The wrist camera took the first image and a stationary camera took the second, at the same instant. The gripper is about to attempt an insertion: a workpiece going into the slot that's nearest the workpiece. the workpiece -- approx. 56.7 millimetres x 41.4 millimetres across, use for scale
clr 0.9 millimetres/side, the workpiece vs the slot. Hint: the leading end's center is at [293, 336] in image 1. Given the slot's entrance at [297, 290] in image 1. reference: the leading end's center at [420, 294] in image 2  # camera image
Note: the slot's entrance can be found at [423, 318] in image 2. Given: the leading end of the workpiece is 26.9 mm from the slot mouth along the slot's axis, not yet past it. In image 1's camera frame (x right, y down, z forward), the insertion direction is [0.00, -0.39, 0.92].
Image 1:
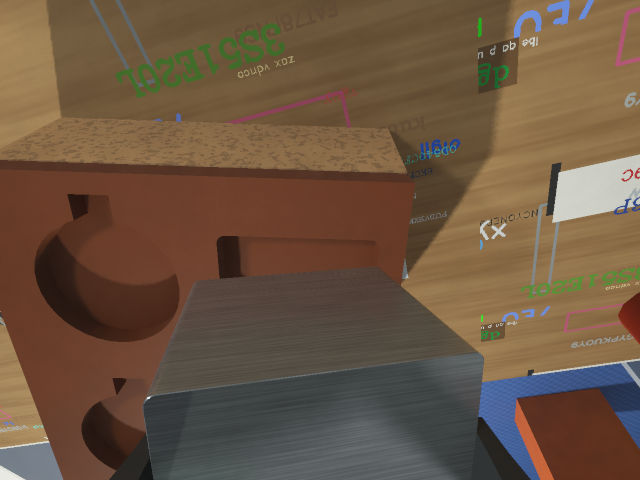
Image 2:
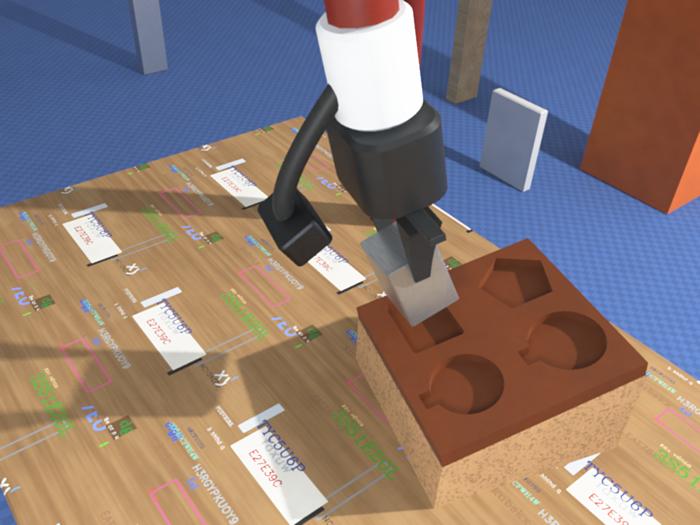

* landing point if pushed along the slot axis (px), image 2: [423, 318]
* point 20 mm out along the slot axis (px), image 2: [420, 301]
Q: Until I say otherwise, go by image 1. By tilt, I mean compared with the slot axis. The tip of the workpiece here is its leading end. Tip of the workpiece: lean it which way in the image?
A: Right
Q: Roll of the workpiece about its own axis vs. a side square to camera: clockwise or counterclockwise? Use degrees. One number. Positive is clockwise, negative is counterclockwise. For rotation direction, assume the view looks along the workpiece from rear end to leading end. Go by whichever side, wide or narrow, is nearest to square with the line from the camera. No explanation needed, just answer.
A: 11.1
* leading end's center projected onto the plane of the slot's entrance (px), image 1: [298, 291]
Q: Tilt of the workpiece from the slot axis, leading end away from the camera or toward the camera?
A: away
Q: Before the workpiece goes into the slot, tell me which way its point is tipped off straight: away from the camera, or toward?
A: Away
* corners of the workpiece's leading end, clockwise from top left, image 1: [191, 280], [381, 265], [378, 382], [204, 407]
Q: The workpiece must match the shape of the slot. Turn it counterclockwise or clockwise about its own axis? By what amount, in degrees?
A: 1.9° clockwise
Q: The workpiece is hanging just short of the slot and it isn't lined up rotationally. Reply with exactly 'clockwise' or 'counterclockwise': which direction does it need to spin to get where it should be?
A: clockwise
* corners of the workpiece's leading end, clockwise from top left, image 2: [383, 291], [427, 265], [460, 298], [412, 327]
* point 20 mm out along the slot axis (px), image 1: [294, 322]
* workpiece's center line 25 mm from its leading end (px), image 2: [408, 270]
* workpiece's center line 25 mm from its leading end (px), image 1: [306, 385]
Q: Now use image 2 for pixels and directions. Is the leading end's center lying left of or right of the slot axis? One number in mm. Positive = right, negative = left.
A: 0.1
